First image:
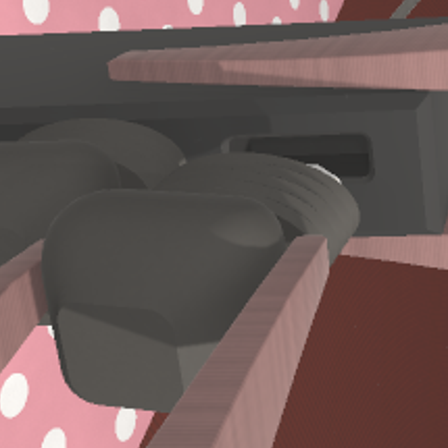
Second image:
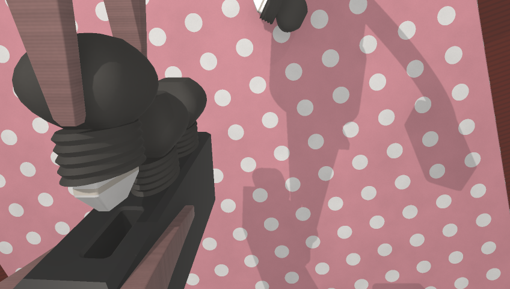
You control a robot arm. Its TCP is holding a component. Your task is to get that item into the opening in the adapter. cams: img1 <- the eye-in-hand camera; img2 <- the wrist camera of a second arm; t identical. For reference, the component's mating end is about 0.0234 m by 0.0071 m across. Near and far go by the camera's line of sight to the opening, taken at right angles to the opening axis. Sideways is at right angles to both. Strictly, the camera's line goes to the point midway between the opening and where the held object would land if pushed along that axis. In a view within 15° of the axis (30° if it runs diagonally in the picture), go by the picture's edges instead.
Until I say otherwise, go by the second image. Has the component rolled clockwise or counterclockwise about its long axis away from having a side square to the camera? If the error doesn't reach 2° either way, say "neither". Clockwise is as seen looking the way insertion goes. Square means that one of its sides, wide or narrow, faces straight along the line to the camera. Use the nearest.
clockwise

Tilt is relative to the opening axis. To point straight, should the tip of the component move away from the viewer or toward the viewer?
away

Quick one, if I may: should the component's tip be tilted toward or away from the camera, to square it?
Away

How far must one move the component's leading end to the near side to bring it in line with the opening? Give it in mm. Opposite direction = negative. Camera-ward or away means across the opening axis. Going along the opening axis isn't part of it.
-2.8

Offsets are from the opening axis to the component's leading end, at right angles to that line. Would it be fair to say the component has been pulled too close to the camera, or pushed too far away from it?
pulled

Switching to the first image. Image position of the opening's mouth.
x=297, y=159

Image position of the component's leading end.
x=289, y=172

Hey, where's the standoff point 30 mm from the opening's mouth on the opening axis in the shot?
x=242, y=243

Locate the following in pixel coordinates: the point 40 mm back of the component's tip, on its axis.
x=156, y=317

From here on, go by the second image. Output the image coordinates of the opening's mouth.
x=115, y=228

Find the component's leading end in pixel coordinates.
x=113, y=203

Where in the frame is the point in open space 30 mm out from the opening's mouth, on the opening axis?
x=96, y=142

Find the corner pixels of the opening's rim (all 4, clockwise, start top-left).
x=121, y=207, x=143, y=208, x=107, y=256, x=80, y=255

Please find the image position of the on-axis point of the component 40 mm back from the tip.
x=93, y=68

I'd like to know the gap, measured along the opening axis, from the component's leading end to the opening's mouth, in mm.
10.7 mm

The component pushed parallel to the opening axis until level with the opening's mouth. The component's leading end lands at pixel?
x=120, y=232

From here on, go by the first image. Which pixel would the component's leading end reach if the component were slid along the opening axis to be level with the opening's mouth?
x=306, y=146
